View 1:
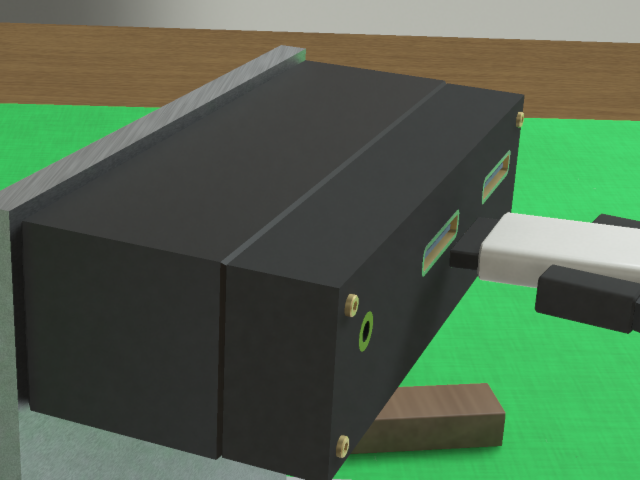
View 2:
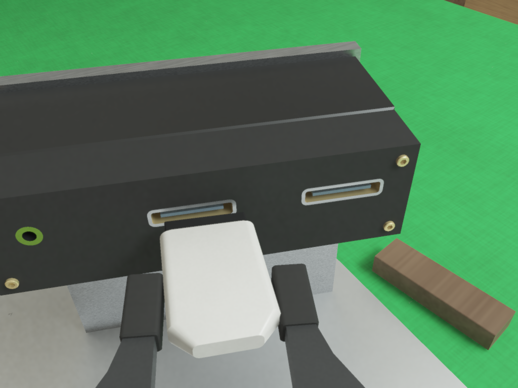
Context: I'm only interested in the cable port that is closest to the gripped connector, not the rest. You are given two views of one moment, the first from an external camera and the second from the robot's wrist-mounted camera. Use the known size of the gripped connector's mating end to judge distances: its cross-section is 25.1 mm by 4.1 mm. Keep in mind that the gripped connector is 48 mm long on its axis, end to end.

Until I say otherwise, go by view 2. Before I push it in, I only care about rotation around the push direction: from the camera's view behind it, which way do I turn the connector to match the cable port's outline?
Counterclockwise
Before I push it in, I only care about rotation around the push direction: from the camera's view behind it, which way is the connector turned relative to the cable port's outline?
Clockwise
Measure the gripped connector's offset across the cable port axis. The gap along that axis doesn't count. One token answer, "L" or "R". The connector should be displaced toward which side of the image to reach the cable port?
L
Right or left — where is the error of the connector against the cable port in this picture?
Right
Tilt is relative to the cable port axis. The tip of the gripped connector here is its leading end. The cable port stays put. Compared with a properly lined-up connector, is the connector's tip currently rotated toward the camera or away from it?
The tip is rotated 3° away from the camera.
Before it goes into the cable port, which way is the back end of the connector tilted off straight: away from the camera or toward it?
The back end is tilted 3° toward the camera.
